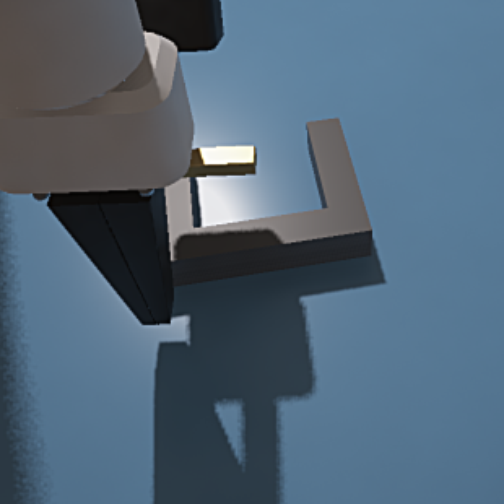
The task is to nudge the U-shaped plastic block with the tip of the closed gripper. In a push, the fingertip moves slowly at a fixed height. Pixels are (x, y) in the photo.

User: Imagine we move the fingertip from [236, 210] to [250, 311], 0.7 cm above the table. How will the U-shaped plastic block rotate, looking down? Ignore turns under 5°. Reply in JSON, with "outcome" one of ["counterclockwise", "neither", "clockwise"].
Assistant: {"outcome": "counterclockwise"}
